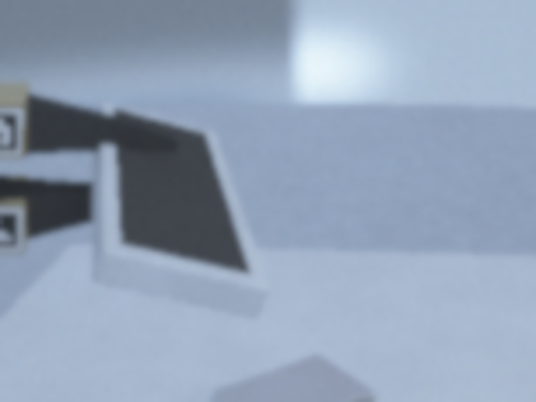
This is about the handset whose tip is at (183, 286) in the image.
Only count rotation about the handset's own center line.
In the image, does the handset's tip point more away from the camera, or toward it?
toward

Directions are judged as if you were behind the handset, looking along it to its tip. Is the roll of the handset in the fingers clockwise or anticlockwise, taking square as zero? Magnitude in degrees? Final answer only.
anticlockwise, 14°
